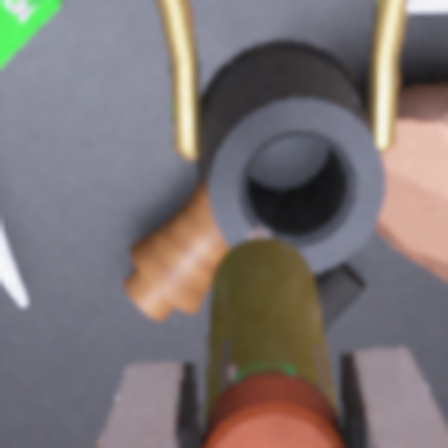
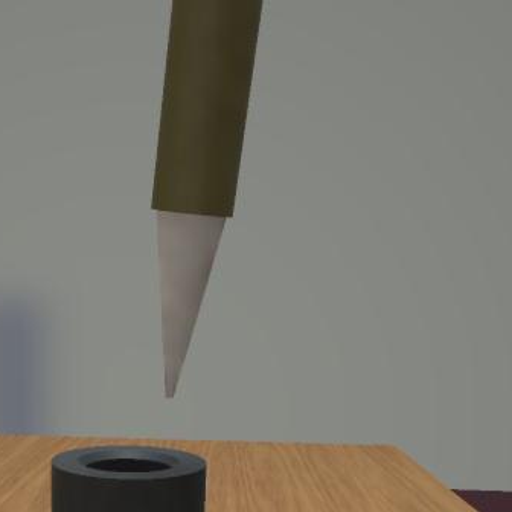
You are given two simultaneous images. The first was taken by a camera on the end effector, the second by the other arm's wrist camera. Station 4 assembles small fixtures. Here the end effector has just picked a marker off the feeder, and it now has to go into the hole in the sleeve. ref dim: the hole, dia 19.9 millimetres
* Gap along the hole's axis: 14.3 mm

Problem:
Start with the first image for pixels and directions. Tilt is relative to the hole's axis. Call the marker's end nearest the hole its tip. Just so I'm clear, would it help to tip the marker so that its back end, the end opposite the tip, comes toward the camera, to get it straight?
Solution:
No

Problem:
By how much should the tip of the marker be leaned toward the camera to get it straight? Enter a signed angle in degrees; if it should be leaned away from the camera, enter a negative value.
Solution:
10.8°

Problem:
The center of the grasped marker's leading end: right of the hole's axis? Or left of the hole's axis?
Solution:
Left

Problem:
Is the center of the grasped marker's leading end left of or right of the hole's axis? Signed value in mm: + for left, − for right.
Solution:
9.0
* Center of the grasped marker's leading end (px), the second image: [169, 397]

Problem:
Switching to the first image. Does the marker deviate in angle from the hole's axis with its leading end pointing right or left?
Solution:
Right

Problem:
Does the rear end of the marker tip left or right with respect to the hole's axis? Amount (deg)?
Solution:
1.8° left
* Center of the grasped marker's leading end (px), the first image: [259, 230]
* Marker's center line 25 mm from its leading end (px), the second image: [182, 285]
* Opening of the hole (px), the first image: [298, 191]
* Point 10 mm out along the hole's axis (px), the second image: [129, 416]
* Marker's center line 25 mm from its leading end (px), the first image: [261, 266]
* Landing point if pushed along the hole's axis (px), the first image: [252, 200]
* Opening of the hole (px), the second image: [128, 460]
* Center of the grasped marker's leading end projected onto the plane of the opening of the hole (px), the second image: [167, 459]
